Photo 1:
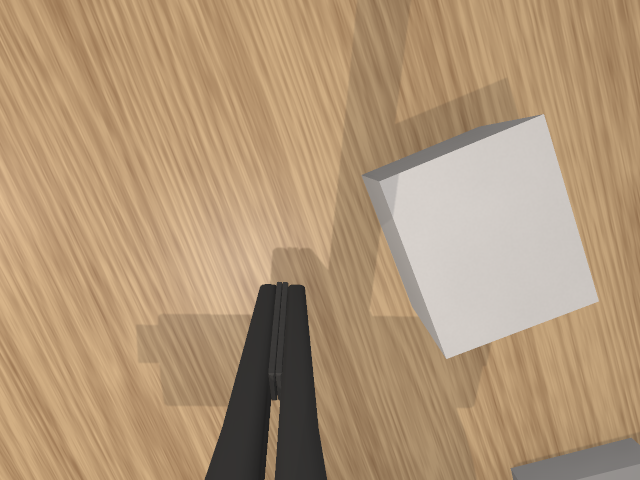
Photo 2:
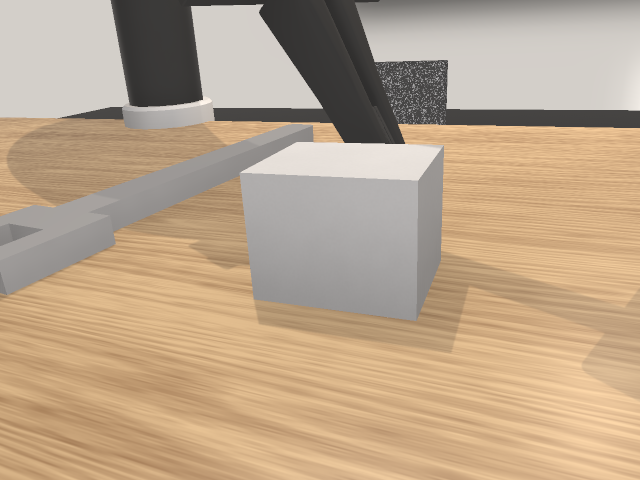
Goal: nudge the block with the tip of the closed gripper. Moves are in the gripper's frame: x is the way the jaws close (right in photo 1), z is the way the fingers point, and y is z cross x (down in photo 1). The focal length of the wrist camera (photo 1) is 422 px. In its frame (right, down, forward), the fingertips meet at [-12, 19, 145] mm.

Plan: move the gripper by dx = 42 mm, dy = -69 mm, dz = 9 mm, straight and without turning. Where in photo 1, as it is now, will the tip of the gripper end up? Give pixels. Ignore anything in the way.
[445, 91]

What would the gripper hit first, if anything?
The block
